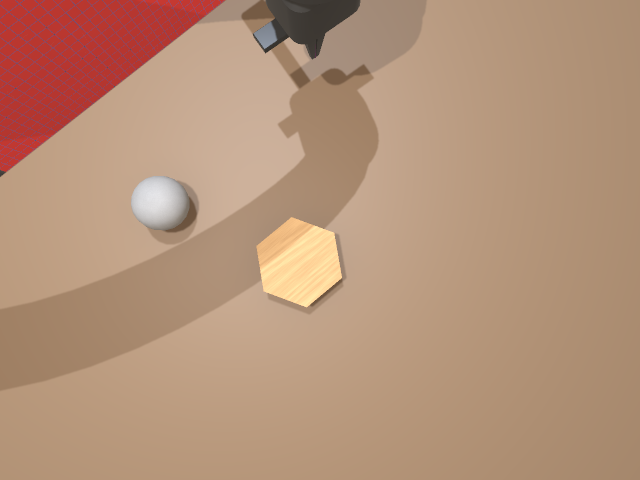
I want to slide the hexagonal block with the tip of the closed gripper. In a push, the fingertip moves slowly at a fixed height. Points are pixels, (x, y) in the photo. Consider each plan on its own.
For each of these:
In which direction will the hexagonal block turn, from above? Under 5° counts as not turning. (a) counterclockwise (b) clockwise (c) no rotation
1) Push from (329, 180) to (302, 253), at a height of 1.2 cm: c
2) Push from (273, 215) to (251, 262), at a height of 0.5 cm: a
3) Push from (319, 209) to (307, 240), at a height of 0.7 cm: c
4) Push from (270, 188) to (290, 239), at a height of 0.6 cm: c
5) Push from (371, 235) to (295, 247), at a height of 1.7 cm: a
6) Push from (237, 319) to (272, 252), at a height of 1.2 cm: b
